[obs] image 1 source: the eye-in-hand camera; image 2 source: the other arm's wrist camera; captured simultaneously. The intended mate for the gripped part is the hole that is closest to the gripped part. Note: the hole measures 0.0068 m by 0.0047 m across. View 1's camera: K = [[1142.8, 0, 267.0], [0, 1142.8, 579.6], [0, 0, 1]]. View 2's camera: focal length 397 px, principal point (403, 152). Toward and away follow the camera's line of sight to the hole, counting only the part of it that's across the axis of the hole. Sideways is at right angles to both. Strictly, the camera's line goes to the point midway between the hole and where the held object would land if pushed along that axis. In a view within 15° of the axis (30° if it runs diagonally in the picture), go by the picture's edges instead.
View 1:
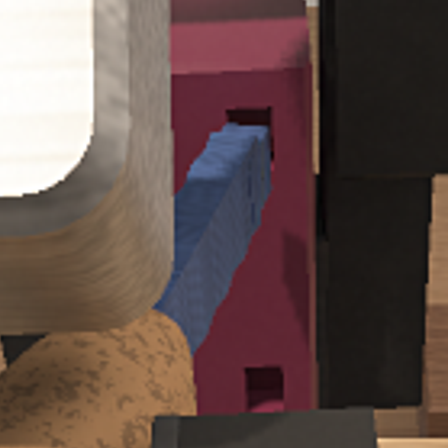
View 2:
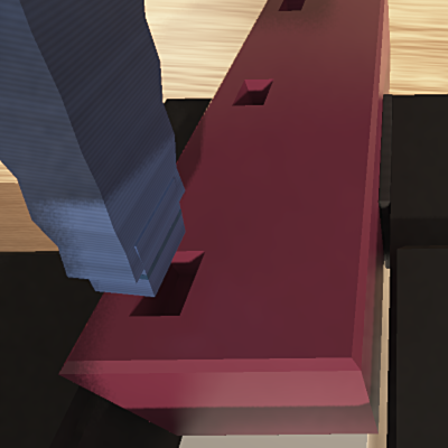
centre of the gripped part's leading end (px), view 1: (249, 155)
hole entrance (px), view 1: (250, 140)
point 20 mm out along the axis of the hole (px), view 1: (251, 232)
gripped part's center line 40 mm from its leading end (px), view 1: (122, 389)
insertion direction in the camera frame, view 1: [-0.02, -0.70, 0.71]
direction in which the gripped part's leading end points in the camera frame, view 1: [0.24, -0.71, 0.67]
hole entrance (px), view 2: (169, 281)
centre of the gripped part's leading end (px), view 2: (144, 260)
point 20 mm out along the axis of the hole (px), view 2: (33, 128)
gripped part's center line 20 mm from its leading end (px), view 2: (76, 70)
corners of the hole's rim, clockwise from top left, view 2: (160, 251), (205, 250), (179, 315), (128, 316)
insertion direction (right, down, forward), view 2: [0.02, 0.71, 0.70]
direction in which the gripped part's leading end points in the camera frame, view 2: [-0.24, 0.71, 0.66]
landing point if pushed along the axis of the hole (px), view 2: (168, 286)
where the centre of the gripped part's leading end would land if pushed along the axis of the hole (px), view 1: (249, 135)

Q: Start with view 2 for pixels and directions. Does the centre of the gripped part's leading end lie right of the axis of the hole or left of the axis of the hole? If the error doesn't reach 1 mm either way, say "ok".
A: ok

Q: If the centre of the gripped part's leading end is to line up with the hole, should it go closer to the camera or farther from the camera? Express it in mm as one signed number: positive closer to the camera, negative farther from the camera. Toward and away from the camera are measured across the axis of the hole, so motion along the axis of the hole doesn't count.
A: -0.4

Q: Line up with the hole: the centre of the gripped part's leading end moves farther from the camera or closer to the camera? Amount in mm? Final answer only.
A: farther, 0.4 mm

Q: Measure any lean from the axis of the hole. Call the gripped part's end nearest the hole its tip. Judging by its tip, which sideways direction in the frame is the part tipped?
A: Left

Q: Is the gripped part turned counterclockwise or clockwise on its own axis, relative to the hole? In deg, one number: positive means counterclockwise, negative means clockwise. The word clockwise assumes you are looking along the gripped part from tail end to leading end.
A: 0

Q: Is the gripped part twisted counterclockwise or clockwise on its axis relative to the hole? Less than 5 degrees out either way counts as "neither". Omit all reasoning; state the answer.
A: neither

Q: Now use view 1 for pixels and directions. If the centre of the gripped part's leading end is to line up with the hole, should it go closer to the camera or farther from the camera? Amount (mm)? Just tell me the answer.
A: farther, 0.5 mm
